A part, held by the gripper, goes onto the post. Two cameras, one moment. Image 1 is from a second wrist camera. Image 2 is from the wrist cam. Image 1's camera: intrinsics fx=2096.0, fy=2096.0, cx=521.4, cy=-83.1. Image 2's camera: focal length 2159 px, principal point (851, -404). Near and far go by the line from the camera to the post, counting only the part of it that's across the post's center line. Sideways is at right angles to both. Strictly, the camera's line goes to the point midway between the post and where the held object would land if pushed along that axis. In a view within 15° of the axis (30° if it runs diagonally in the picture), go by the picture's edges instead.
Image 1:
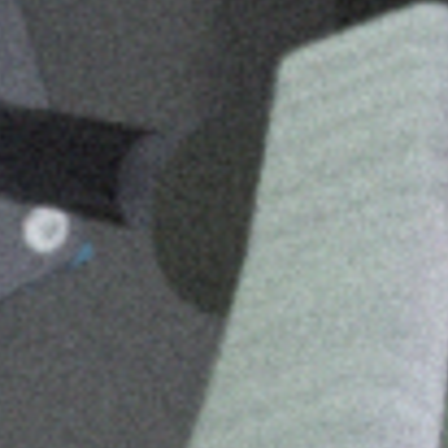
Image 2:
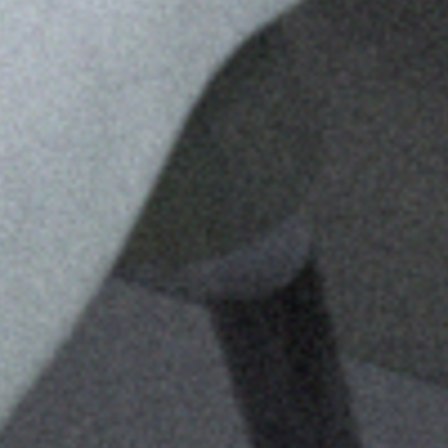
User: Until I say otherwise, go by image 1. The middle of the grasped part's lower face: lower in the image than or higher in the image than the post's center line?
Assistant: Lower

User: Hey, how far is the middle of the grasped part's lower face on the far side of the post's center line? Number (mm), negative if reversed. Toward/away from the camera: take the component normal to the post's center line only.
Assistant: -1.0

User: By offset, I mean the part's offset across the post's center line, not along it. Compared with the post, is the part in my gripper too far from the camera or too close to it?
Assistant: It's too close to the camera.

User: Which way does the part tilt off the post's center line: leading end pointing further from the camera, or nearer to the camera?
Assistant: Further

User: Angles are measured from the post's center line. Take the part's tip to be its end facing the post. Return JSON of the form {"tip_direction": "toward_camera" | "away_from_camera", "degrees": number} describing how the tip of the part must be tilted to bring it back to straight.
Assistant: {"tip_direction": "toward_camera", "degrees": 6}

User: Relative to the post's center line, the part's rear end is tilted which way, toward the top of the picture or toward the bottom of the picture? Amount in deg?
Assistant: 4° up
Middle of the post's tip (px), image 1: (160, 183)
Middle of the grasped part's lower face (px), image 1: (235, 216)
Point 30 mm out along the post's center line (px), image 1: (438, 243)
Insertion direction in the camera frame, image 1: [-0.72, -0.04, 0.69]
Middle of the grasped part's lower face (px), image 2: (217, 170)
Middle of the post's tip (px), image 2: (252, 250)
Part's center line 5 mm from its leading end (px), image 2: (193, 121)
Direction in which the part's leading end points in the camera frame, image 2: [0.13, 0.78, 0.61]
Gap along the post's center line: 10.6 mm
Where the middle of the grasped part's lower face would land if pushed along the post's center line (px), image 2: (245, 269)
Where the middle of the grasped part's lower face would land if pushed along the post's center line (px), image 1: (146, 196)
